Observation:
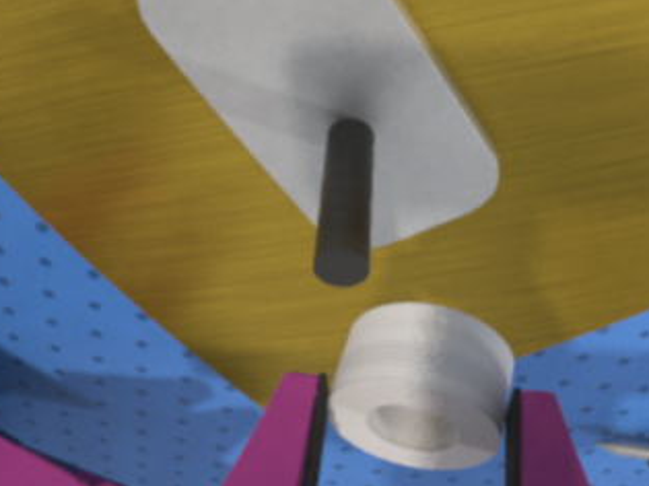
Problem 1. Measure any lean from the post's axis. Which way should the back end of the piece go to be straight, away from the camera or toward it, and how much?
Toward the camera, 2 degrees.

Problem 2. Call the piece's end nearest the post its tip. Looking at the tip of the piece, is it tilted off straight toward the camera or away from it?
Toward

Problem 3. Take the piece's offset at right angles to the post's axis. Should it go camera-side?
No.

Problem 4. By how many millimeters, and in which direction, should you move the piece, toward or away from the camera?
16.7 mm away from the camera

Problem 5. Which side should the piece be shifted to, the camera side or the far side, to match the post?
The far side, 16.7 mm.

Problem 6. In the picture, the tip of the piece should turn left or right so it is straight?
left

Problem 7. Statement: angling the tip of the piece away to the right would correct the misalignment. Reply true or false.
false

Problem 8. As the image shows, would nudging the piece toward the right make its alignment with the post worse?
Yes

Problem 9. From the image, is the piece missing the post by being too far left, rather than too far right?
No

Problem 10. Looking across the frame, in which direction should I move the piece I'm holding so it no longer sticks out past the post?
To the left.
